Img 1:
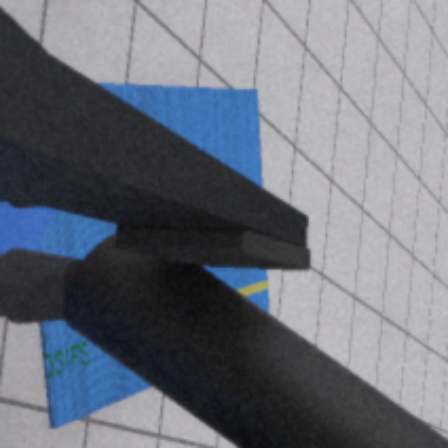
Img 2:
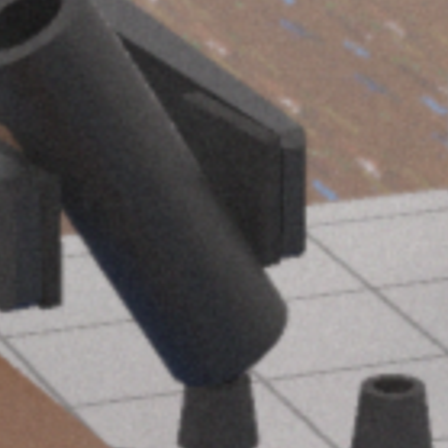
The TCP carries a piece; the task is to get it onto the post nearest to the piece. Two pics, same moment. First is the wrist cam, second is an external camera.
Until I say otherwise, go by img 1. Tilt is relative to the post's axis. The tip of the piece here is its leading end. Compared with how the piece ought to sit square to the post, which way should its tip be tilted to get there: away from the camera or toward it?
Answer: Toward it

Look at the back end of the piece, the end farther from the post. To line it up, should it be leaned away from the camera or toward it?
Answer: Away

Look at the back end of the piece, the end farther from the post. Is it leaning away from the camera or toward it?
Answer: Toward it

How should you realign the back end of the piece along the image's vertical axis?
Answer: Tilt it up

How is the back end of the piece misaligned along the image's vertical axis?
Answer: Tilted down

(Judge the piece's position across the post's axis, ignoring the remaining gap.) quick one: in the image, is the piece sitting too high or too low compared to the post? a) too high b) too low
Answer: a

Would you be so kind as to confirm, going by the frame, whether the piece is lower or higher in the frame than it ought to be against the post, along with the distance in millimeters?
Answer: Higher, 1.3 mm

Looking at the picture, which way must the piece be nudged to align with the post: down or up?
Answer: Down
